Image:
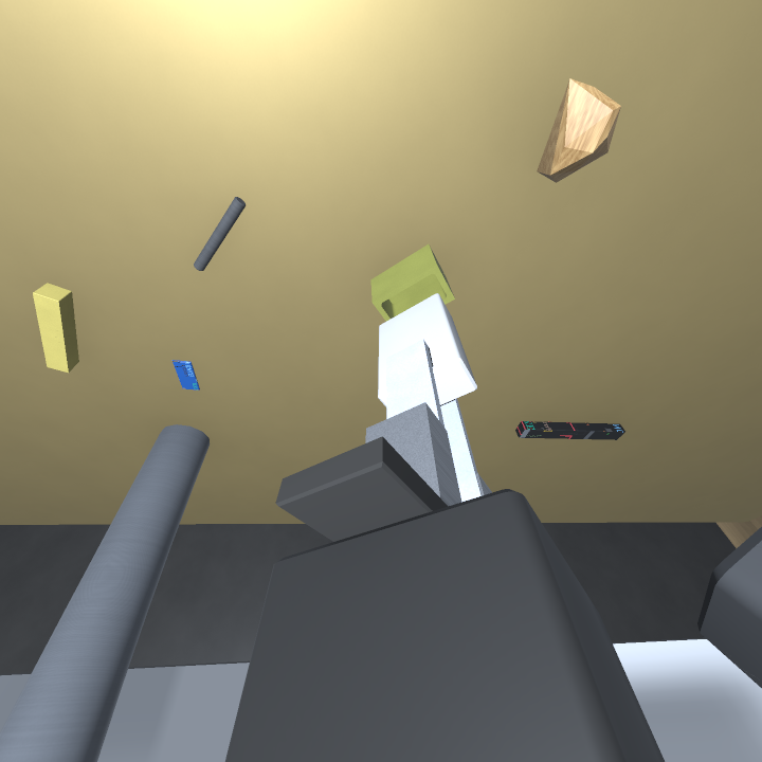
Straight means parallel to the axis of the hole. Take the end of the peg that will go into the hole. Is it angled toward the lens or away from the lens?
Away from the lens
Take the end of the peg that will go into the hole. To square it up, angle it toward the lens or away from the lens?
Toward the lens
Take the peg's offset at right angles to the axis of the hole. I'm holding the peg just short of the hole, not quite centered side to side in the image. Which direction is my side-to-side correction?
Rightward.
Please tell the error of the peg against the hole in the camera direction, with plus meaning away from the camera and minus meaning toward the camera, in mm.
-7.1 mm
